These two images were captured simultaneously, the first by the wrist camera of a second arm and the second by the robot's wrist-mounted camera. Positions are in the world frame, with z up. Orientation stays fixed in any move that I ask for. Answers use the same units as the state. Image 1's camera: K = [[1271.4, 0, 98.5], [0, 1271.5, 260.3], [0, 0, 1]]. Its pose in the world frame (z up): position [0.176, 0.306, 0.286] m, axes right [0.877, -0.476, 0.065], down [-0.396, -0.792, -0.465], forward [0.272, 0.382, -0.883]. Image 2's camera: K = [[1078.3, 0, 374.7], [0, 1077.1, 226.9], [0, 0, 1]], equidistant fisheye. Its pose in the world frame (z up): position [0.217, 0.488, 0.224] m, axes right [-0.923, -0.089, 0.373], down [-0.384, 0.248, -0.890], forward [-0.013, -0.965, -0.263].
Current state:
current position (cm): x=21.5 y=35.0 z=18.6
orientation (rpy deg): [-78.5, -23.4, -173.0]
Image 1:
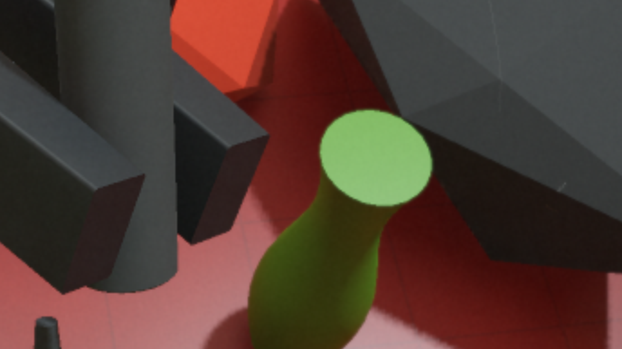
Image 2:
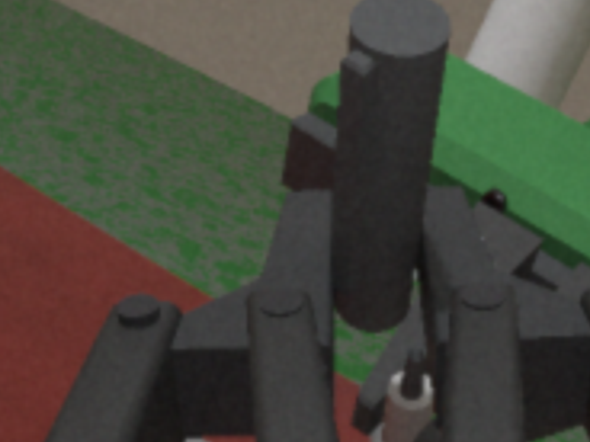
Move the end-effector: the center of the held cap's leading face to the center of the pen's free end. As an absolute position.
x=20.7 y=35.0 z=18.2
